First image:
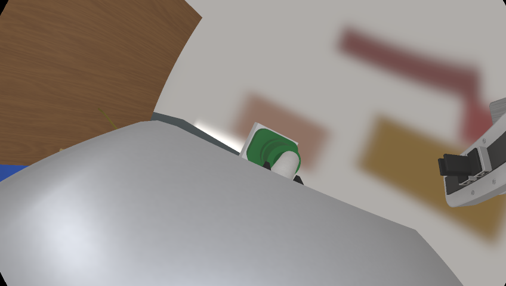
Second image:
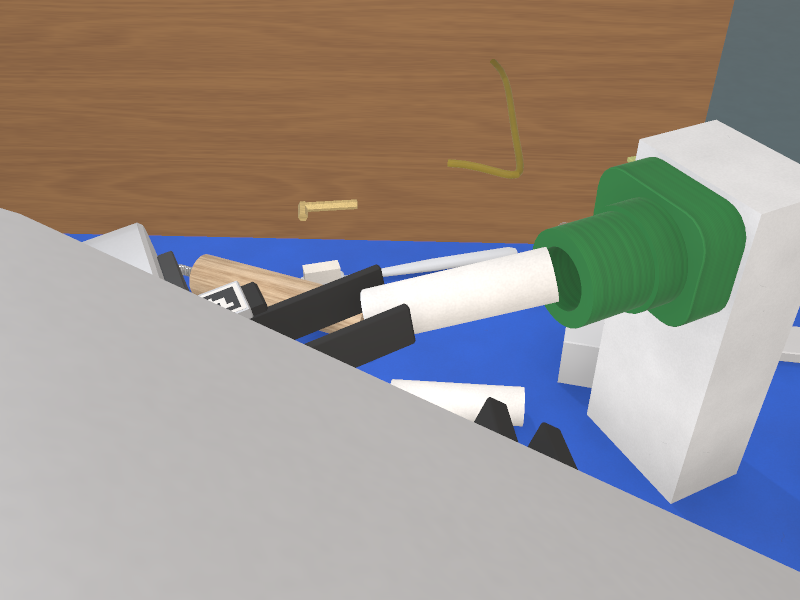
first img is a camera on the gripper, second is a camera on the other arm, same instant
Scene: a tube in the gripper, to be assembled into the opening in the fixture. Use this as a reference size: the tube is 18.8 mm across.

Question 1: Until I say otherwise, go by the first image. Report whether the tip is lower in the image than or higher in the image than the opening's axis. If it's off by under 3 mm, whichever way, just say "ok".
Higher

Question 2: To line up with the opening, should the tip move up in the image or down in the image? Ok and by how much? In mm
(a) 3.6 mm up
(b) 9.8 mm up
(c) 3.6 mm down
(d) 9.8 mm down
c

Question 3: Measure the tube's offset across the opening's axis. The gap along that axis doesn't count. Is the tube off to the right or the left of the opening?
It's off to the right.

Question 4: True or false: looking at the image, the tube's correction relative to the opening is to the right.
False

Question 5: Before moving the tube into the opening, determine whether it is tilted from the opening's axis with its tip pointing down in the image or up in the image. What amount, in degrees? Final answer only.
Up, 2.4°

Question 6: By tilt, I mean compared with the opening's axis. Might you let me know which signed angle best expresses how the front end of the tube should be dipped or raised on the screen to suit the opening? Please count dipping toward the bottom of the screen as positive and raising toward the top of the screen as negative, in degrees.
+2.4°

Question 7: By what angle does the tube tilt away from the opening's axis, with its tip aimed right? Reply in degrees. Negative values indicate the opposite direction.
25.8

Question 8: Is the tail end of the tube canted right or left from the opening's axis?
Left

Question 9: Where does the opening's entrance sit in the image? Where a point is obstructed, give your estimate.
[284, 162]

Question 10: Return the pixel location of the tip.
[289, 160]

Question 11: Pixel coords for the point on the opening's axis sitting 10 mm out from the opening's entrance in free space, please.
[287, 165]

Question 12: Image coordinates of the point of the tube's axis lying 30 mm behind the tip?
[283, 170]

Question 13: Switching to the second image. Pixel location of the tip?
[552, 274]

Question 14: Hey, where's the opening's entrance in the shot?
[560, 279]

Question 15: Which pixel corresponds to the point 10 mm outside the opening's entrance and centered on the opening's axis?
[536, 286]

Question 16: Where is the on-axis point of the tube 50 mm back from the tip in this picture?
[406, 307]

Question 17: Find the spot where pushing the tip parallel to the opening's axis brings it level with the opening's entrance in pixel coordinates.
[565, 270]

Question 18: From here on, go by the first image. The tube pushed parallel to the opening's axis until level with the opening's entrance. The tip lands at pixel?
[288, 159]
